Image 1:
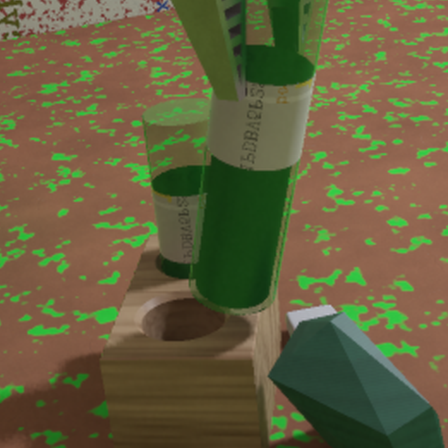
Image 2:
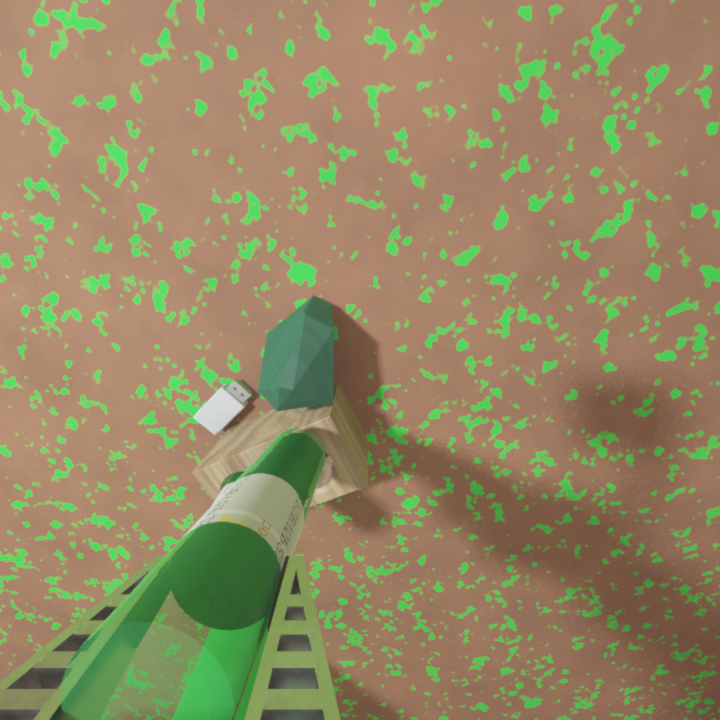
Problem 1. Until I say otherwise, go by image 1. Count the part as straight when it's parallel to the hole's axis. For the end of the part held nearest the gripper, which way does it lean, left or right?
right
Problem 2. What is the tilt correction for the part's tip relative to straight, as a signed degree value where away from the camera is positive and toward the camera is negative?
-8°
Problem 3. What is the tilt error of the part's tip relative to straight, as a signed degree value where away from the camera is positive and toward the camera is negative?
+8°
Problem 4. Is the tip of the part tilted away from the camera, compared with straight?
Yes
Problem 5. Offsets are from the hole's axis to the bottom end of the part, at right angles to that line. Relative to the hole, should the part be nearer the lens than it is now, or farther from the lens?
Farther
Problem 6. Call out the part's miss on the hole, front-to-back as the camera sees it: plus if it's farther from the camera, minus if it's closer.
-9.1 mm
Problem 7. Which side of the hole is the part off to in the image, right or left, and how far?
Right, 16.5 mm
